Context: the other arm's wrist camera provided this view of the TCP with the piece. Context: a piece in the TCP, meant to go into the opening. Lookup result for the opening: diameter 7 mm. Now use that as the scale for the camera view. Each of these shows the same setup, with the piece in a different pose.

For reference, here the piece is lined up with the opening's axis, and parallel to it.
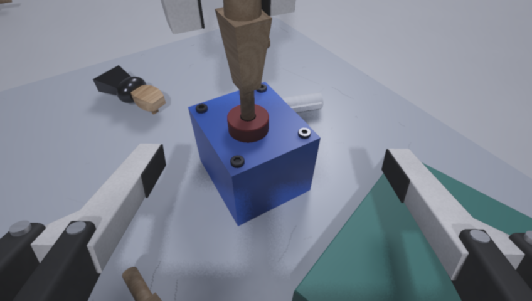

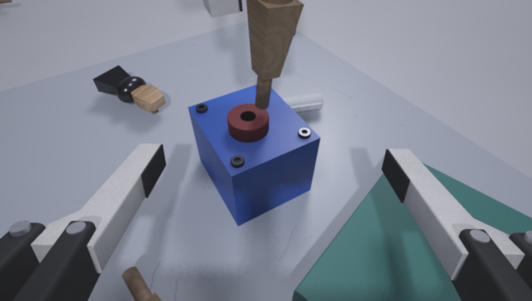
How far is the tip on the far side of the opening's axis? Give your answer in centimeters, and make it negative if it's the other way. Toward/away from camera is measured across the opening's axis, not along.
0.2
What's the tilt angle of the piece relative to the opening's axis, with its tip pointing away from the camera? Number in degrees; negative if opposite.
-1
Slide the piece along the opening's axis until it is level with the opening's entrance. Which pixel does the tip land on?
(261, 113)

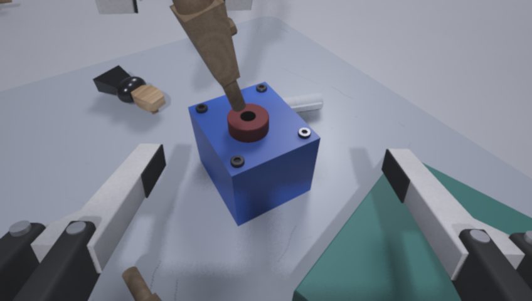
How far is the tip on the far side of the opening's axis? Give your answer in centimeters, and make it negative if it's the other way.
-0.1
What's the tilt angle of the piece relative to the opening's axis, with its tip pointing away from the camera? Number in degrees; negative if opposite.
3
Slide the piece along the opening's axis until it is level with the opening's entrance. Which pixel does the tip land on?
(240, 117)
